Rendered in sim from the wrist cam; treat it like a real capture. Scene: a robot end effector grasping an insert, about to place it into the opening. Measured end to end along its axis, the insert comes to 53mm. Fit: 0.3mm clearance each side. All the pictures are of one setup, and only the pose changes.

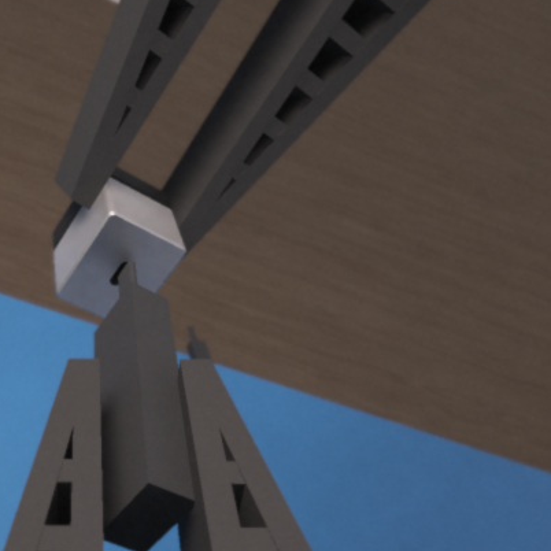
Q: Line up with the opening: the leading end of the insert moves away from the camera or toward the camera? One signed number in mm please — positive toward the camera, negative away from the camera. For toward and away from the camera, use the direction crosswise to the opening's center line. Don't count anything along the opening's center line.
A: -1.3

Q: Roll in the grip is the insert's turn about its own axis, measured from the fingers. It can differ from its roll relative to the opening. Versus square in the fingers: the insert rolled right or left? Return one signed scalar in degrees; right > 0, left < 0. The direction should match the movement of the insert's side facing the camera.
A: 29
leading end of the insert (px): [126, 270]
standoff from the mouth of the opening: 1.3 mm

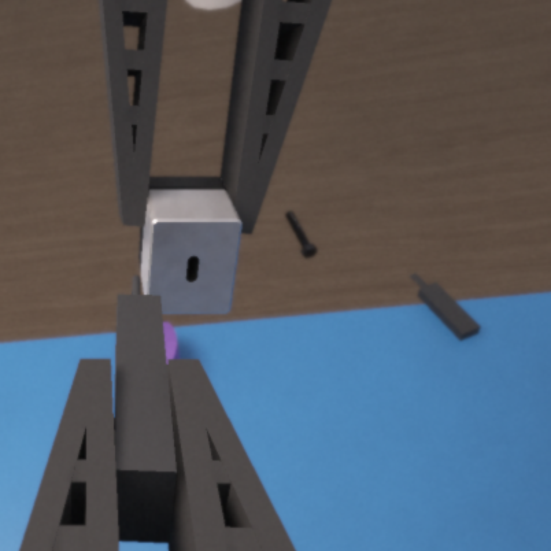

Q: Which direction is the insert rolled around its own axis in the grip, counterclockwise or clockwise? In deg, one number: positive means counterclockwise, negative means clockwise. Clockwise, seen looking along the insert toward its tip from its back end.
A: 0
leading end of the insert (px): [135, 285]
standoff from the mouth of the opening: 5.9 mm

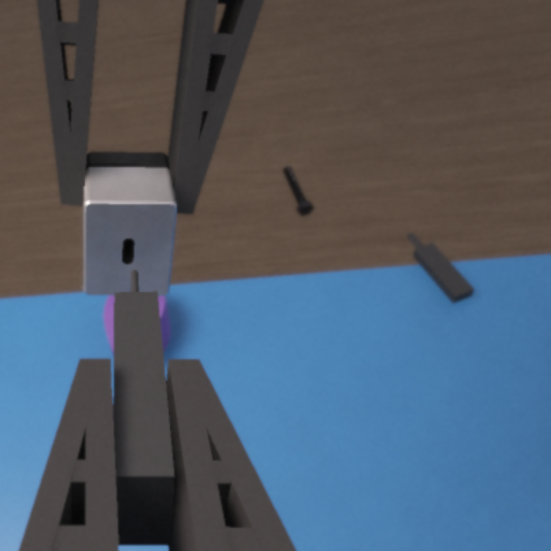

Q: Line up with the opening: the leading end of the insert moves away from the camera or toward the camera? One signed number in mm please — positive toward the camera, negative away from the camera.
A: 2.9

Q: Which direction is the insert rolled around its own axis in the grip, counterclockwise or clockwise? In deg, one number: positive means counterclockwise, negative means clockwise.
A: 3
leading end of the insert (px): [134, 280]
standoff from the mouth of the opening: 5.3 mm

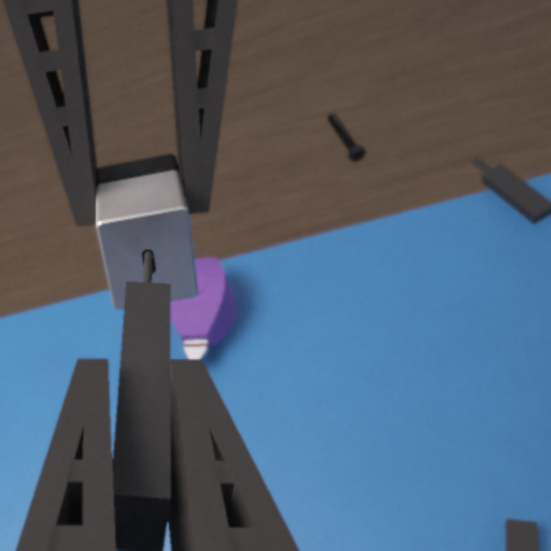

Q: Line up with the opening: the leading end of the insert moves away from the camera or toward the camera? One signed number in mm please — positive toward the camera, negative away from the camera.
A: -3.0

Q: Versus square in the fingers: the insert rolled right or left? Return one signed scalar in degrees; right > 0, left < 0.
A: 0
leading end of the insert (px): [148, 262]
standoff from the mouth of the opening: 4.7 mm

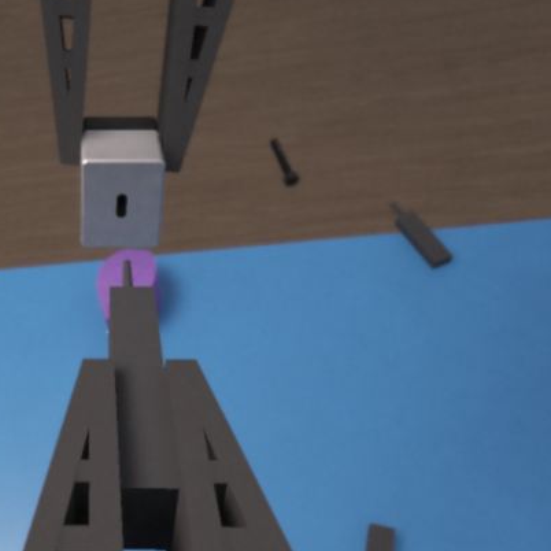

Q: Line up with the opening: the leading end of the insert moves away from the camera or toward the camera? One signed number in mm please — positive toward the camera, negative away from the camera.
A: 0.0

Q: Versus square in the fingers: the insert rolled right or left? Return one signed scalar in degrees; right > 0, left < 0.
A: 0
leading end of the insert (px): [126, 270]
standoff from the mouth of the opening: 23.4 mm

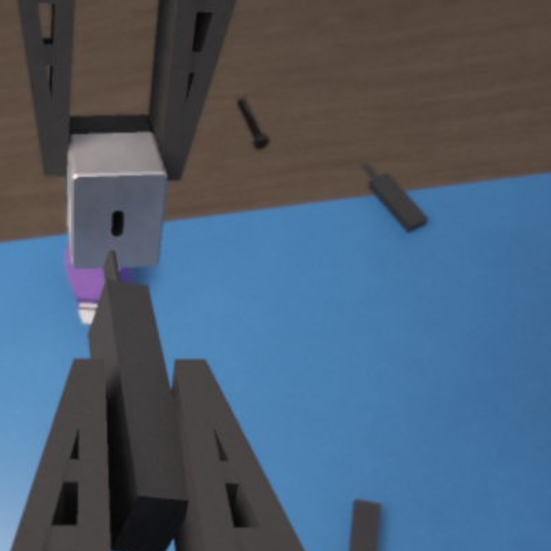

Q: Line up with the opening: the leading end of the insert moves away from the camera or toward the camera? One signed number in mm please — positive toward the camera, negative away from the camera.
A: 3.3

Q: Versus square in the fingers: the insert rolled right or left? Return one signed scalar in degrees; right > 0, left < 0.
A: 14
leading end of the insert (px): [109, 260]
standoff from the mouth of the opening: 5.4 mm

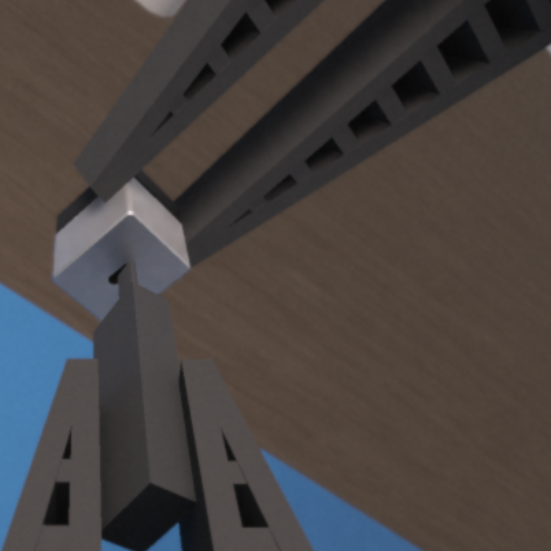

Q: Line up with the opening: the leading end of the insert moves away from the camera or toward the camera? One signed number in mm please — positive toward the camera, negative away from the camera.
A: -0.9

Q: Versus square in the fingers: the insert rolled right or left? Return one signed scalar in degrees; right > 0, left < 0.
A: 31
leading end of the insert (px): [126, 270]
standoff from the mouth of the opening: 0.2 mm

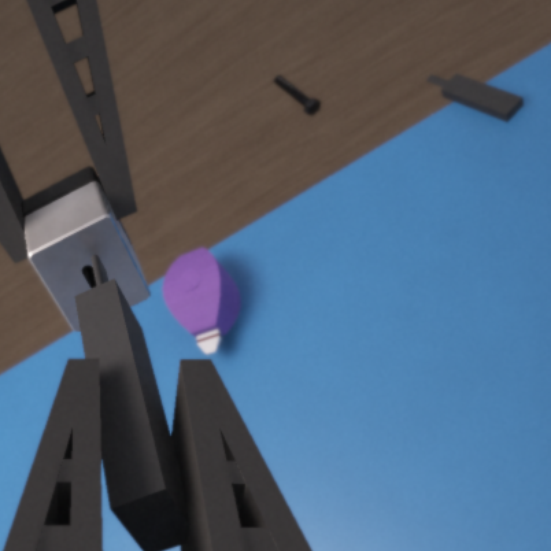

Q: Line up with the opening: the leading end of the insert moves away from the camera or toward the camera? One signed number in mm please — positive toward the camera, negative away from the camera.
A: -3.3

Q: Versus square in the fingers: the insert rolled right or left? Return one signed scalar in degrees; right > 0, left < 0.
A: -25
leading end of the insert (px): [98, 264]
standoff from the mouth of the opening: 1.9 mm
